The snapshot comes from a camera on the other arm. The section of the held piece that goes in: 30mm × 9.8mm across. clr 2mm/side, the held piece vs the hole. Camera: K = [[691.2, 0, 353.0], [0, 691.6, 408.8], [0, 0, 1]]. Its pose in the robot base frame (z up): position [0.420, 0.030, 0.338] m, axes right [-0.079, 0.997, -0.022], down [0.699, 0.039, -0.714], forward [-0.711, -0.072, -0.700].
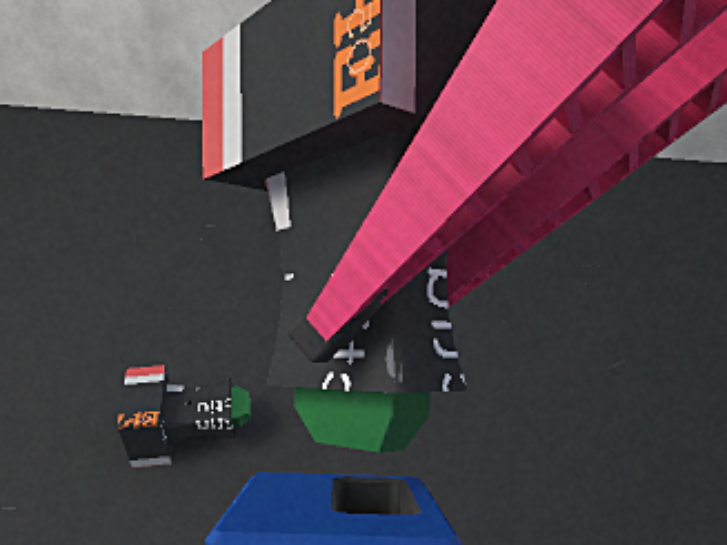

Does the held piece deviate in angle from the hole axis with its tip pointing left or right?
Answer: right
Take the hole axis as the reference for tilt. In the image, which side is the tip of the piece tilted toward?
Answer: Right
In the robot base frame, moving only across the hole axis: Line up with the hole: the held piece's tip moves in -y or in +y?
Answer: +y
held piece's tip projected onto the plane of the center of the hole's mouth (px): [356, 492]
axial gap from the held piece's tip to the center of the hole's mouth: 9.2 mm
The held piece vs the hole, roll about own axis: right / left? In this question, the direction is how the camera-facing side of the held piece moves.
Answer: right
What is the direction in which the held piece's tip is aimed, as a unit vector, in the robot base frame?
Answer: [0.65, 0.03, -0.76]
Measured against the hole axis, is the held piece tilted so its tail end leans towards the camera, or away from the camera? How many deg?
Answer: 0°
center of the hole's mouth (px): [372, 493]
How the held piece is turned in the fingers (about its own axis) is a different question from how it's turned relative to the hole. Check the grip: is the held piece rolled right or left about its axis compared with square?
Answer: left
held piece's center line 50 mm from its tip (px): [359, 181]
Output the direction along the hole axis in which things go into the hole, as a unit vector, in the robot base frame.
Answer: [0.65, 0.00, -0.76]
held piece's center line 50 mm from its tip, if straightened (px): [367, 180]
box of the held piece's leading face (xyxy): [314, 439, 406, 452]
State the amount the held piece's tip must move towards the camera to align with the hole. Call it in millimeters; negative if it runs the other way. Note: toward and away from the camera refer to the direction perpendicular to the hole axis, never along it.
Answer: -0.2
